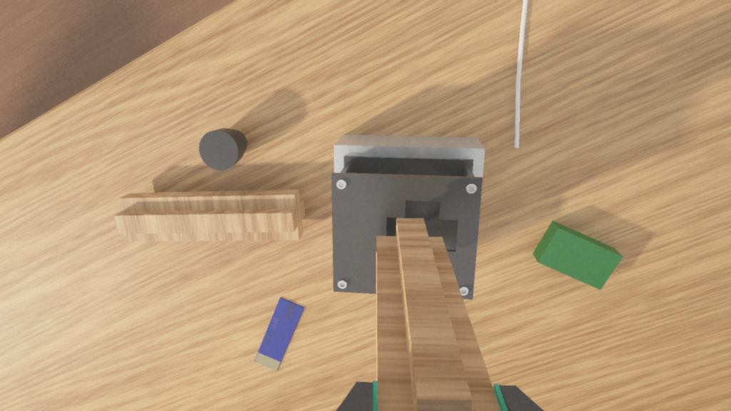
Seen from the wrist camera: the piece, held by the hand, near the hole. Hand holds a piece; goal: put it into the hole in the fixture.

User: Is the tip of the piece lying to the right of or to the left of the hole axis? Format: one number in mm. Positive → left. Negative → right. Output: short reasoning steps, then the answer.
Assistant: Tip at (408, 248), hole at (421, 234)
Gap along the axis ≈ 15.0 mm
Pushed straight in, it lands at (409, 237)
Its miss has a component of 11.8 px left
Scale that way ≈ 1.87 px/mm
Offset = 11.8 / 1.87 = 6.3 mm
=> 6.3

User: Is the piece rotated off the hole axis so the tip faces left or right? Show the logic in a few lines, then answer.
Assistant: Tip at (408, 248)
50 mm back along its center line: (416, 298)
If it were straight, that would be at (406, 295)
The difference has a component of 10.5 px right
At about 2.44 px/mm, that's 10.5 / 2.44 = 4.3 mm
Its rear end leans asin(4.3 / 50) = 5° that way, so its tip points left
=> left

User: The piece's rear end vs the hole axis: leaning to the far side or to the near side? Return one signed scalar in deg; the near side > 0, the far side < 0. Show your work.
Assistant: If it were straight, the piece would be seen about 23° from end-on
It's seen about 24° from end-on
Its rear end leans 24 - 23 = 1° to the far side, so its tip points to the near side
=> -1

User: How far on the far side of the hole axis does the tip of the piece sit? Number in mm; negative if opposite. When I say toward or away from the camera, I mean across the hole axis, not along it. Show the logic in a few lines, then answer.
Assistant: Tip at (408, 248), hole at (421, 234)
Gap along the axis ≈ 15.0 mm
Pushed straight in, it lands at (409, 237)
Its miss has a component of 3.7 px to the far side
Scale that way ≈ 1.73 px/mm
Offset = 3.7 / 1.73 = 2.1 mm
=> 2.1
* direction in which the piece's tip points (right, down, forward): [0.03, -0.32, 0.95]
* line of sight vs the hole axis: 21°
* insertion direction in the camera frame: [0.11, -0.30, 0.95]
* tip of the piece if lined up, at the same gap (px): (421, 245)
